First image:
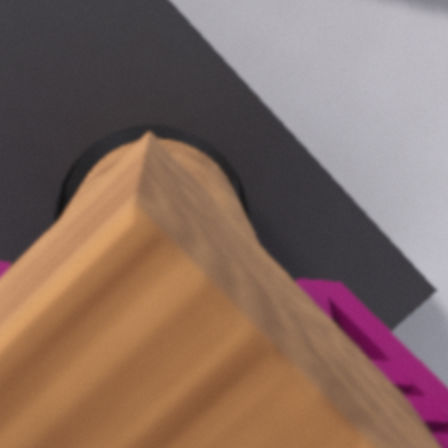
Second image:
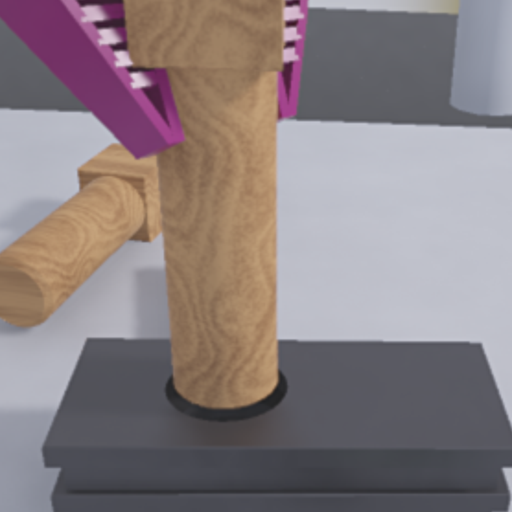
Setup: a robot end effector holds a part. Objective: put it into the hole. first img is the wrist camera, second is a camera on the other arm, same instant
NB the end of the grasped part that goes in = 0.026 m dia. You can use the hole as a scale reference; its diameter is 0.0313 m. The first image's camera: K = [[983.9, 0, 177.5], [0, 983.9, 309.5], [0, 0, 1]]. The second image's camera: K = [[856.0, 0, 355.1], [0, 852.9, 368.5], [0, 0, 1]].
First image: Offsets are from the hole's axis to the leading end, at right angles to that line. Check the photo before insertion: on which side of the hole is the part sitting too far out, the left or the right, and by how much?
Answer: The right, 0.8 mm
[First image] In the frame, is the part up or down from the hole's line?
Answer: It's up from the line in the frame.
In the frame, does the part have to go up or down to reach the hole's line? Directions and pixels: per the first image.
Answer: It has to go down in the frame.
